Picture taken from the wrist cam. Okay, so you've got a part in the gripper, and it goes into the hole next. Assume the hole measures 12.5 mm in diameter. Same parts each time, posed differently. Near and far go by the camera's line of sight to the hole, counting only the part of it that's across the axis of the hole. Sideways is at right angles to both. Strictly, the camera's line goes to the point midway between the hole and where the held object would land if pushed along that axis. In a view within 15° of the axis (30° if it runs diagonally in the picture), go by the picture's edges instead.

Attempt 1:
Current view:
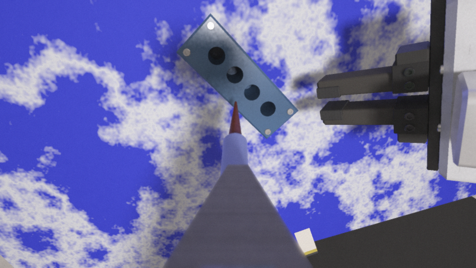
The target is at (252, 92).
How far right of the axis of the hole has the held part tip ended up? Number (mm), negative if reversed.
-14.4
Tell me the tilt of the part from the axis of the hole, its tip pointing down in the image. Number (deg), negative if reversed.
-13
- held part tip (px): (235, 102)
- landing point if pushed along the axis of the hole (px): (233, 94)

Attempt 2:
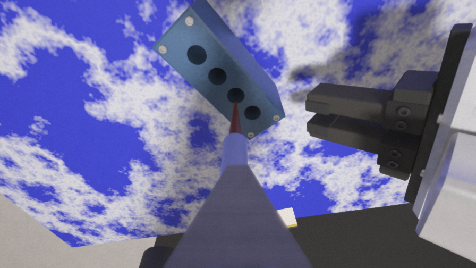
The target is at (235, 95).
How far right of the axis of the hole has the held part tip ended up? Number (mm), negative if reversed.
0.0
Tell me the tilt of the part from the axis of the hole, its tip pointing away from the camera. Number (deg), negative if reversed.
0
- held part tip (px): (235, 102)
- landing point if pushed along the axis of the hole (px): (235, 95)

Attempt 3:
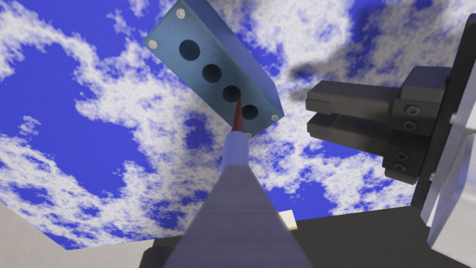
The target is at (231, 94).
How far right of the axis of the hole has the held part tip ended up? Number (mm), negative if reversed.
5.1
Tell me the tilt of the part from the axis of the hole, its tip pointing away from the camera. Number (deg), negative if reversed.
-2
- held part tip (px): (239, 98)
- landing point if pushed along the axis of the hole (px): (239, 96)

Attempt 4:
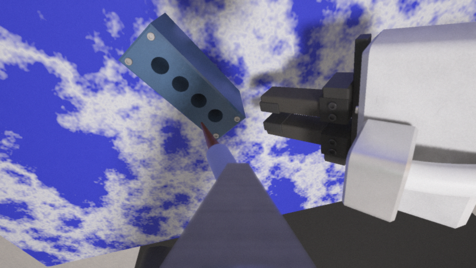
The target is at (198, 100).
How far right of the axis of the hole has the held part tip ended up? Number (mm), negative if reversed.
3.7
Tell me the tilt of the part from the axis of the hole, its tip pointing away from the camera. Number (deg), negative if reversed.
10
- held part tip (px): (201, 123)
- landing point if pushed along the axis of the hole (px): (203, 103)

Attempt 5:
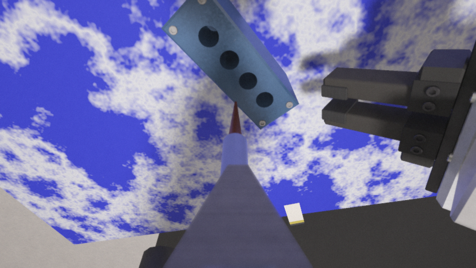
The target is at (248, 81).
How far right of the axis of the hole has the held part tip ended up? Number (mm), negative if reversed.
-8.7
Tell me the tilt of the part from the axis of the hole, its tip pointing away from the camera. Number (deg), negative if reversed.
0
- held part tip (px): (235, 102)
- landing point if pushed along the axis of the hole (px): (235, 96)

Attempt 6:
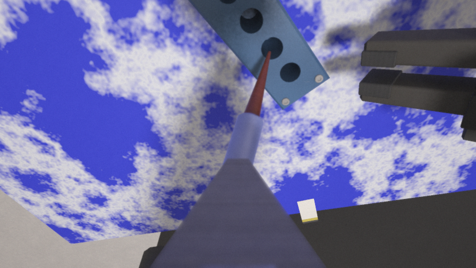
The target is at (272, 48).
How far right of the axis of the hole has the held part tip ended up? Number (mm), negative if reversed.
-2.0
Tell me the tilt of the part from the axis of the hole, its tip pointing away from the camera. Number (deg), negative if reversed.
-20
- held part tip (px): (269, 52)
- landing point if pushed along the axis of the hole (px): (268, 48)

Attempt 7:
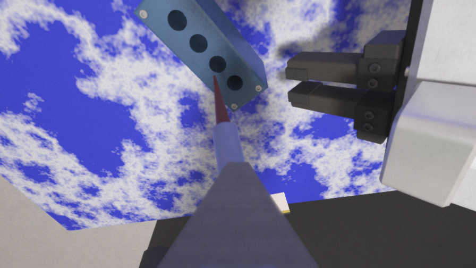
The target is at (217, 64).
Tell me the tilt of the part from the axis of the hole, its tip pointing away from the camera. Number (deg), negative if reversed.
-11
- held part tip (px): (214, 76)
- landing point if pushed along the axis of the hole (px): (218, 60)

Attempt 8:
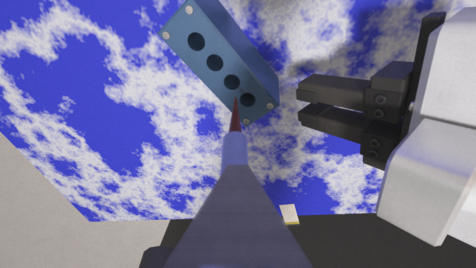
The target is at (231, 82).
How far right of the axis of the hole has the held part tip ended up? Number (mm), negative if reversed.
6.0
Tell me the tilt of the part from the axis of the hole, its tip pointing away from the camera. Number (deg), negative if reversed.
0
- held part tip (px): (235, 98)
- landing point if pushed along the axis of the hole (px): (240, 83)
